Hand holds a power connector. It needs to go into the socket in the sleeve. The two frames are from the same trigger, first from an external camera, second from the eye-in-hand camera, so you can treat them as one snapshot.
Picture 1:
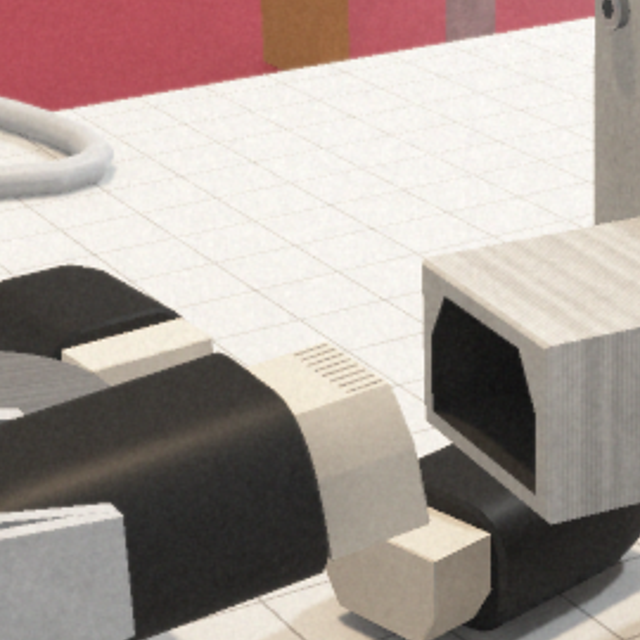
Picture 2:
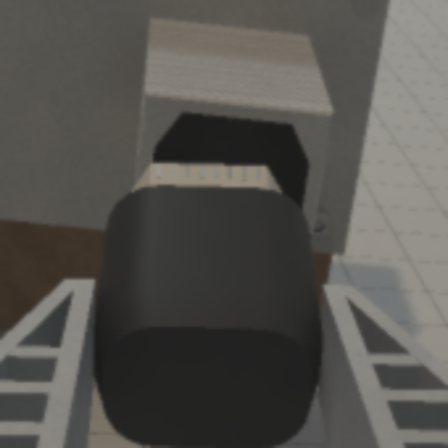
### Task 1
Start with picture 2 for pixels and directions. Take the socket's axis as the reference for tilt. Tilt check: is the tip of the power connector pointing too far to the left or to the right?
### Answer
right
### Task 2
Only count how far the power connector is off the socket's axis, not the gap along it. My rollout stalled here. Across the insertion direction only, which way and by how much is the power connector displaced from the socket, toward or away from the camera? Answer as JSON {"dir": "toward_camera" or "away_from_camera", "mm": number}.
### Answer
{"dir": "away_from_camera", "mm": 2.2}
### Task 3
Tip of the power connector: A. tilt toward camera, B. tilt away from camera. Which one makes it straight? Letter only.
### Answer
B
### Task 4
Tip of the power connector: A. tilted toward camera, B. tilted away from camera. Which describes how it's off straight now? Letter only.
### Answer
A
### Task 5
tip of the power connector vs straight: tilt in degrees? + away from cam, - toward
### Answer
-7°
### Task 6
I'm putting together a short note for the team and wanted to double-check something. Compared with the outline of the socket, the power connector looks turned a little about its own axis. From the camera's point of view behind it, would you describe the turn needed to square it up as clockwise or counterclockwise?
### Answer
Clockwise
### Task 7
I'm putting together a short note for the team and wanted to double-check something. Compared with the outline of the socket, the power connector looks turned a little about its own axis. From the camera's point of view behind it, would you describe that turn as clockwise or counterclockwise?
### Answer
Counterclockwise
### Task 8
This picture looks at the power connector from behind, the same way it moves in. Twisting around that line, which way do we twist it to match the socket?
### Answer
Clockwise.
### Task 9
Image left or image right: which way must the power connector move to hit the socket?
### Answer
Image right
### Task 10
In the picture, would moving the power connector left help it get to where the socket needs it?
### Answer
No
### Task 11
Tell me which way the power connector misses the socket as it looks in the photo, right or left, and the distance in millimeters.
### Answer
Left, 3.5 millimeters
